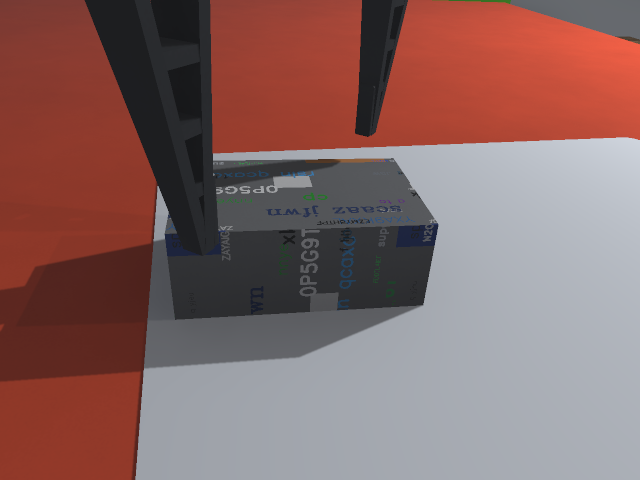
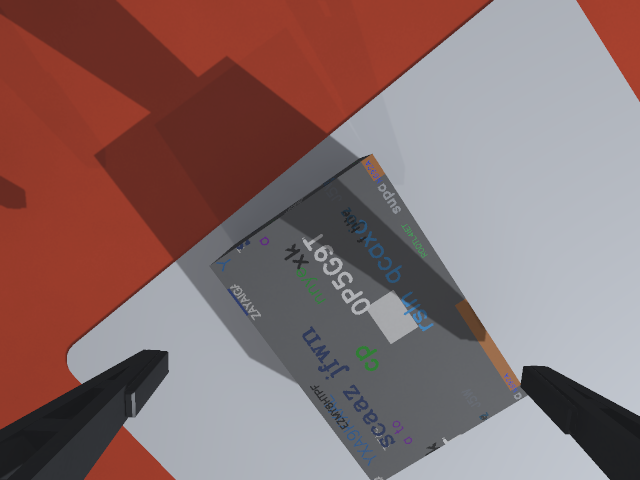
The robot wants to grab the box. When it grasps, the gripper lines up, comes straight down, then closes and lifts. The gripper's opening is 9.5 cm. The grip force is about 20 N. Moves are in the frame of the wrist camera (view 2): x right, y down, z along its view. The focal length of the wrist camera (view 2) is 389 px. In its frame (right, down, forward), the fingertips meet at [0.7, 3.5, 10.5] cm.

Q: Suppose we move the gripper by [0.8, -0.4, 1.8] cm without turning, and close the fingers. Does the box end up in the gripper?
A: Yes
